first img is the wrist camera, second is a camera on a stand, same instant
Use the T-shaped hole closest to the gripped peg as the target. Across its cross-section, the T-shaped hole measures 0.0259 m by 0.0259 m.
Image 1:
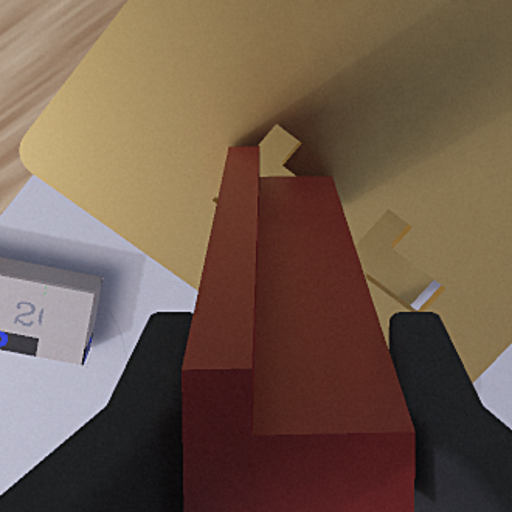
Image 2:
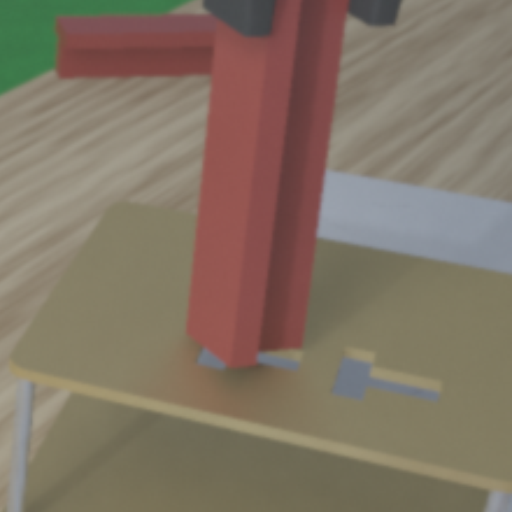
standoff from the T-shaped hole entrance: 2 mm
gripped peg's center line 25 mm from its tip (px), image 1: [282, 227]
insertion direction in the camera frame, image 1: [0.00, -0.24, 0.97]
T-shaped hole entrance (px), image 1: [284, 193]
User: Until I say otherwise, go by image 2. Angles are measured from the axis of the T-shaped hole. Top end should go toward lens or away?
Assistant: toward
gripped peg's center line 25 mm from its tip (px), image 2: [260, 258]
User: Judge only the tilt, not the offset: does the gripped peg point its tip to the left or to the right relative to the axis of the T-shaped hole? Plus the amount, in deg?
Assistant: right, 3 degrees
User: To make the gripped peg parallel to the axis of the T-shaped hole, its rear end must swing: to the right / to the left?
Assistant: right
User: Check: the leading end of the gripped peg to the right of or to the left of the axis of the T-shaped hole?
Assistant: left
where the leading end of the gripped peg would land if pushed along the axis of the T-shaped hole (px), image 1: [280, 193]
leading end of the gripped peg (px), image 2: [250, 345]
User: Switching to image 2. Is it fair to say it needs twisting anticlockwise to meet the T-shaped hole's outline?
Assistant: No
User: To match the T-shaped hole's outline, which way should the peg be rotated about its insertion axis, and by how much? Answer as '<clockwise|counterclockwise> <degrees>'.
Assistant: clockwise 39
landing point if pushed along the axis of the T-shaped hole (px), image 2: [248, 351]
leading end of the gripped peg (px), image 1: [280, 196]
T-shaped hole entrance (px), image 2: [251, 350]
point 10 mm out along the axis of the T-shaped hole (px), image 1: [284, 210]
